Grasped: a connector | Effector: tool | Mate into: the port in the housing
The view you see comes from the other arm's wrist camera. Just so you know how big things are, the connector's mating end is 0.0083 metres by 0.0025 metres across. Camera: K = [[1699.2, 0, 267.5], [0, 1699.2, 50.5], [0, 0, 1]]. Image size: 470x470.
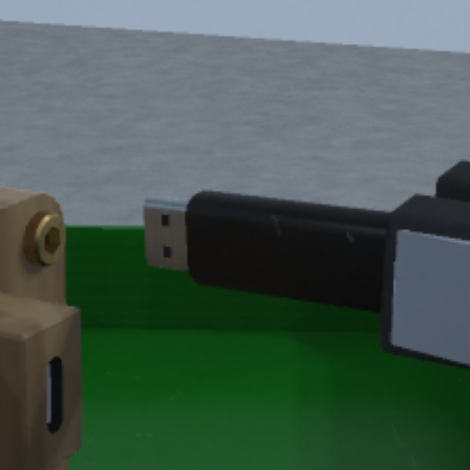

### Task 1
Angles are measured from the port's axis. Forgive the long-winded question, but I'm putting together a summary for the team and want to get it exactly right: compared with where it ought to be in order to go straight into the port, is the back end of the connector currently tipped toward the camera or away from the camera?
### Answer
Toward

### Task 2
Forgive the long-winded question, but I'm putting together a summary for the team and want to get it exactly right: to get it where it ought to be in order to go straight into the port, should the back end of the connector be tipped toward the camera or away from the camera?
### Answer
Away

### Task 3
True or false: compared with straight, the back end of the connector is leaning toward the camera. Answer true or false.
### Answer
true

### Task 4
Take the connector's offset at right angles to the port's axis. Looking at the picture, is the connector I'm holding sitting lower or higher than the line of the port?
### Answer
higher

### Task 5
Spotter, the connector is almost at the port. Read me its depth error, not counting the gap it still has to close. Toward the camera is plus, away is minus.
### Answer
-8 mm

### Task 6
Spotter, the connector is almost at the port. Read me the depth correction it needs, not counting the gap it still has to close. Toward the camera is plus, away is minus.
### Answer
+8 mm
